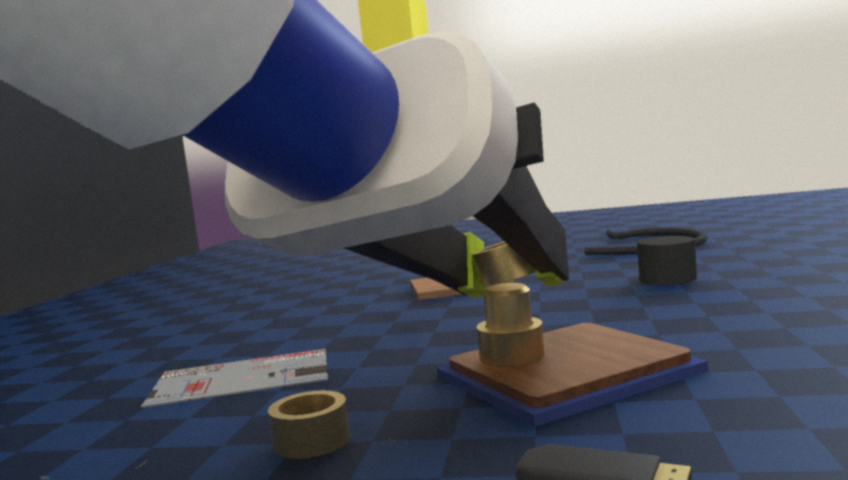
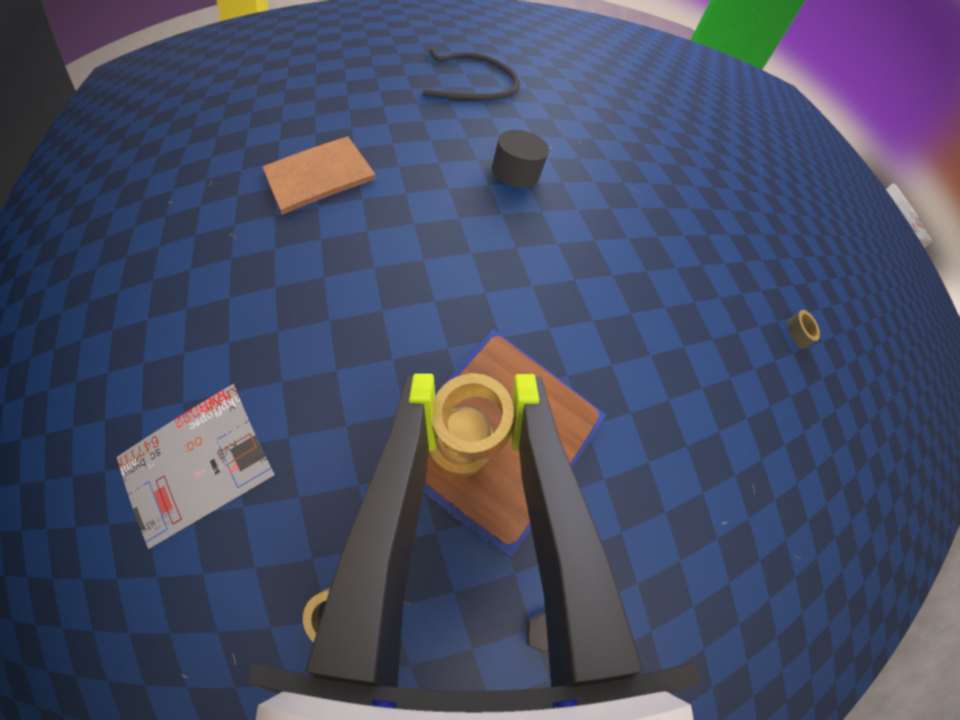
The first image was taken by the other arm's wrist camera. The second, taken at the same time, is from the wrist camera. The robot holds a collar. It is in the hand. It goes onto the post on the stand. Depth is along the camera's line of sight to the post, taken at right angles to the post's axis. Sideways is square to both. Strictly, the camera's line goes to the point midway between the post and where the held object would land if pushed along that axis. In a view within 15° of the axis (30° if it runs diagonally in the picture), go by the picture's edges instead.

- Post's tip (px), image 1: (505, 287)
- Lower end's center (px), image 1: (512, 276)
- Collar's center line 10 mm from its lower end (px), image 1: (506, 254)
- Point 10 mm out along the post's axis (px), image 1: (503, 264)
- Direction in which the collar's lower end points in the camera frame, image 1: [0.31, 0.95, 0.02]
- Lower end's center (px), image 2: (475, 423)
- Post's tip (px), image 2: (466, 430)
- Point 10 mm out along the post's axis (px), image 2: (469, 424)
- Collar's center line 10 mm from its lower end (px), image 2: (473, 415)
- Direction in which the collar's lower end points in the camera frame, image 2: [0.07, 0.41, 0.91]
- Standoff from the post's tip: 0.43 cm
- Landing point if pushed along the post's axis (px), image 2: (474, 425)
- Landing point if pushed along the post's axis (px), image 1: (513, 286)
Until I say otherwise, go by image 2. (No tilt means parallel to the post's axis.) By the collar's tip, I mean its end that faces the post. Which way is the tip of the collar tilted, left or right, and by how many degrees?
Right, 12 degrees
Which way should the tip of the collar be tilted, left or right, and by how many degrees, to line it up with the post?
Left, 12 degrees
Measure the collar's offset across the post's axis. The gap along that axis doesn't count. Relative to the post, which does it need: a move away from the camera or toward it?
toward
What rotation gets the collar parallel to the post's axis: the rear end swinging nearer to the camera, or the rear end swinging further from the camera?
Further
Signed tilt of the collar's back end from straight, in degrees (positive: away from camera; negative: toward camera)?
-6°
